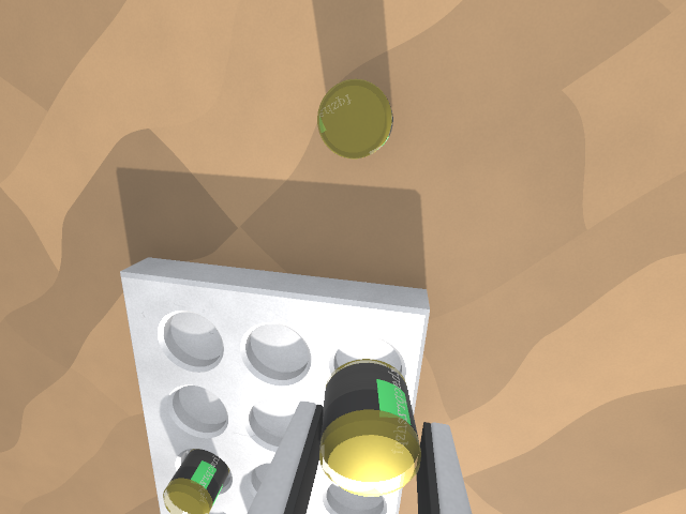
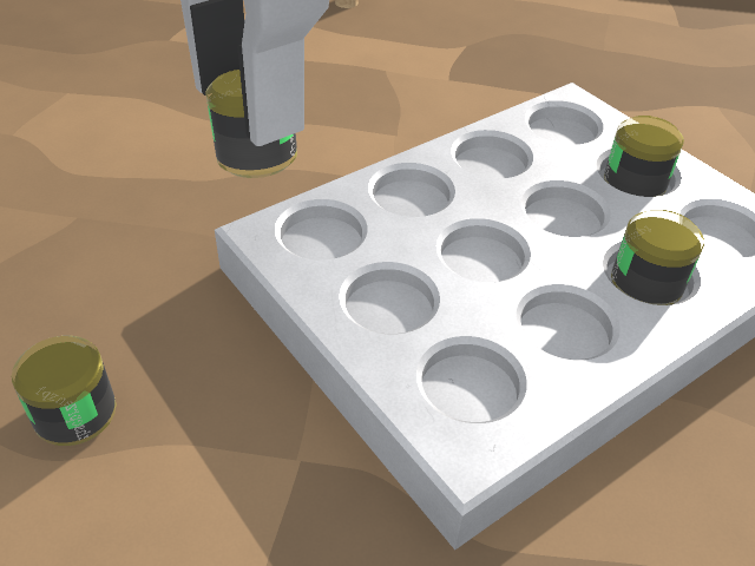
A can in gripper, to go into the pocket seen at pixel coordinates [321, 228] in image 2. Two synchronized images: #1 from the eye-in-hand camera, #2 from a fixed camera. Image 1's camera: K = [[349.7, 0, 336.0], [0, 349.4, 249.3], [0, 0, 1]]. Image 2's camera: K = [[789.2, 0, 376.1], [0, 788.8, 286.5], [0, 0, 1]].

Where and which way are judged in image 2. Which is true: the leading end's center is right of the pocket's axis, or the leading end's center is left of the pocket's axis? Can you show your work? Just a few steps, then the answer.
Leading end at (258, 161), pocket at (321, 228)
Gap along the axis ≈ 34.8 mm
Pushed straight in, it lands at (266, 249)
Its miss has a component of 56.2 px left
Scale that way ≈ 3.07 px/mm
Offset = 56.2 / 3.07 = 18.3 mm
Answer: Left
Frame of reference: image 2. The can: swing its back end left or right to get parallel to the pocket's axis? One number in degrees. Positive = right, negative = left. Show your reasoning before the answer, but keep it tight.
Leading end at (258, 161)
10 mm back along its center line: (253, 130)
If it were straight, that would be at (255, 132)
The difference has a component of 1.5 px left
At about 3.57 px/mm, that's 1.5 / 3.57 = 0.4 mm
Its back end leans asin(0.4 / 10) = 2° that way, so its leading end points right
Answer: 2
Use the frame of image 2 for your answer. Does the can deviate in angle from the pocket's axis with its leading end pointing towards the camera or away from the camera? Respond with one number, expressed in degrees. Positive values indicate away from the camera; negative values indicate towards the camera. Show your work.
If it were straight, the can would be seen about 54° from end-on
It's seen about 62° from end-on
Its back end leans 62 - 54 = 8° away from the camera, so its leading end points towards the camera
Answer: -8
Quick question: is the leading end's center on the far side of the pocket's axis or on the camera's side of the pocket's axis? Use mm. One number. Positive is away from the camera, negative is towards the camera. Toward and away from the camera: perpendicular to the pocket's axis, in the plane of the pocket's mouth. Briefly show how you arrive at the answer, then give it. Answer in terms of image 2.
Image 2: leading end at (258, 161), pocket at (321, 228)
Image 1: leading end at (365, 387), pocket at (366, 369)
Let g be the gap along the axis, d the offset away from image 2's camera, and s the offset to the right in image 2
s ≈ -18.3 mm
In image 2 it looks 19.8 mm out along the axis: 0.75 g + 0.66 d + 0.03 s = 19.8
In image 1 it looks 0.4 mm across the axis (right is positive): 0.89 d - 0.46 s = 0.4
Solving: g = 35.1 mm, d = -9.0 mm
Answer: -9.0
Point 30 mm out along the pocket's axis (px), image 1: (358, 428)
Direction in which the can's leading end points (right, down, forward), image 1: [0.03, -0.36, 0.93]
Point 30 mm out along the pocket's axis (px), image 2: (319, 154)
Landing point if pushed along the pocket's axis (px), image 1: (374, 324)
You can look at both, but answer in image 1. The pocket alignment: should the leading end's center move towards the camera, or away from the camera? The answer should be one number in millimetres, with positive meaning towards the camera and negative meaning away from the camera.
-20.4
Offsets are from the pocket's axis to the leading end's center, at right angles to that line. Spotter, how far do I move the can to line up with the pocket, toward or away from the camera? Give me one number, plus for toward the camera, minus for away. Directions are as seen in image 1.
-20.4 mm
